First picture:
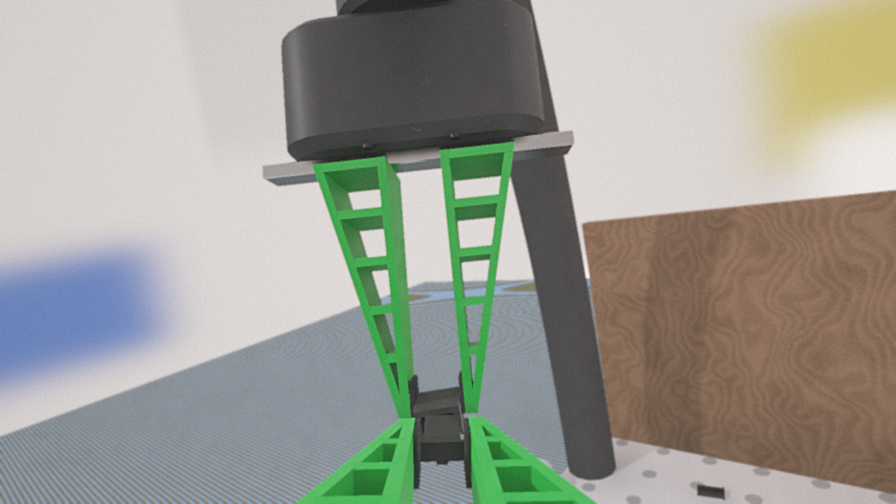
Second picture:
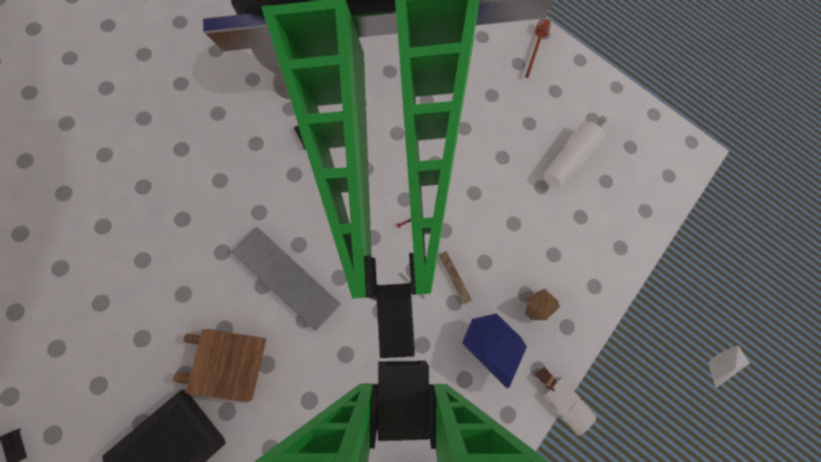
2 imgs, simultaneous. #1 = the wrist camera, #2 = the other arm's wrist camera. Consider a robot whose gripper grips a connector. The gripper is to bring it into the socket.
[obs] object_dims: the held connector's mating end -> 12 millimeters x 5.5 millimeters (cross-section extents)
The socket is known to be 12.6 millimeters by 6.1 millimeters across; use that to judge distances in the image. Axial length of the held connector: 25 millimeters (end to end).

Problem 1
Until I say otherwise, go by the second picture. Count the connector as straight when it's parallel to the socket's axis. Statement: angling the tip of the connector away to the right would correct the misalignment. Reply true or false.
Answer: false
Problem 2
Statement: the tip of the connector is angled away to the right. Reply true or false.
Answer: true
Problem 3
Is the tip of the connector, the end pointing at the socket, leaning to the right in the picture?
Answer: Yes
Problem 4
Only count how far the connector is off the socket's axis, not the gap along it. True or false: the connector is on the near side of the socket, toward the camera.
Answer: True
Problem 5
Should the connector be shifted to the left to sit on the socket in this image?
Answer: No
